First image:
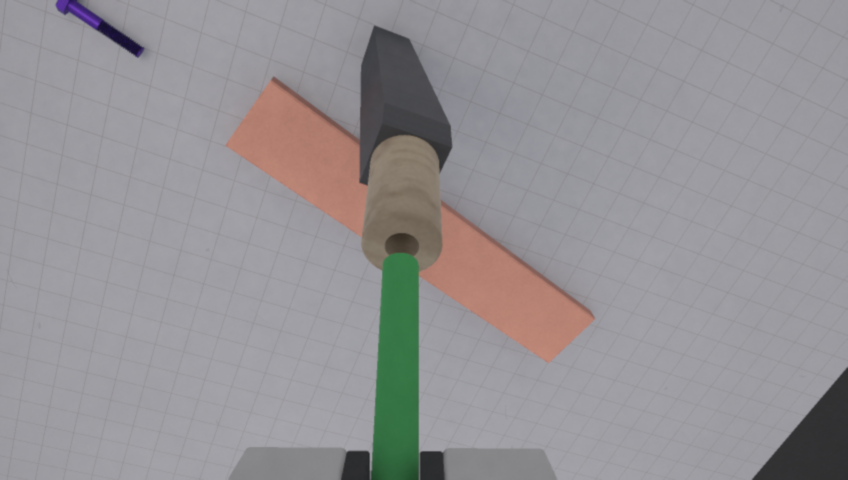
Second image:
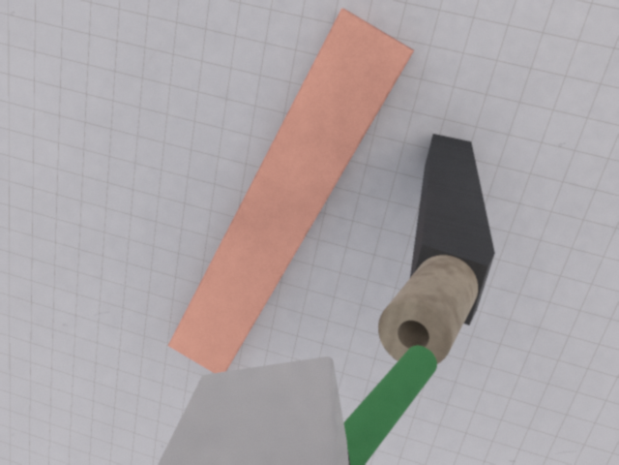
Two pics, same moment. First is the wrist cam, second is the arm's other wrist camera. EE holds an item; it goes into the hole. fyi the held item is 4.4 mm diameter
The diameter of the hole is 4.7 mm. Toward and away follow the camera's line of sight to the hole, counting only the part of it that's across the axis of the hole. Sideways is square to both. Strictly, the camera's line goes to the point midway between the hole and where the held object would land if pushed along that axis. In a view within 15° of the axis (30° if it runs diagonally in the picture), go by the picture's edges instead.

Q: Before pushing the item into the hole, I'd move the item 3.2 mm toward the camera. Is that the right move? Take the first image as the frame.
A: No. That move goes the wrong way. Tilt the item's rear end 6 degrees toward the camera, pivoting on its leading end. Move the item 3.2 mm away from the camera. Then guide it straight in.
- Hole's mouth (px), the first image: (401, 246)
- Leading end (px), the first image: (400, 265)
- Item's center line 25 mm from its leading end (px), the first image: (395, 464)
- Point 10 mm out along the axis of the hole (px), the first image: (400, 298)
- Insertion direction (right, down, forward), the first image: [0.00, -0.63, 0.78]
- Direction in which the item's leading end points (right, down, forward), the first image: [0.00, -0.71, 0.70]
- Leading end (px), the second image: (421, 360)
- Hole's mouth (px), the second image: (413, 335)
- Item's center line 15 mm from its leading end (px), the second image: (370, 422)
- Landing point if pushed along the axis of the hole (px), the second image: (435, 336)
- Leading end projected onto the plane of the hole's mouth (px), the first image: (402, 227)
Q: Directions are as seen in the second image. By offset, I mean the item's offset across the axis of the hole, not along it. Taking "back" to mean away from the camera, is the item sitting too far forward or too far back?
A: too far forward
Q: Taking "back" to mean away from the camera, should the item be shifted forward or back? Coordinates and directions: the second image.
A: back
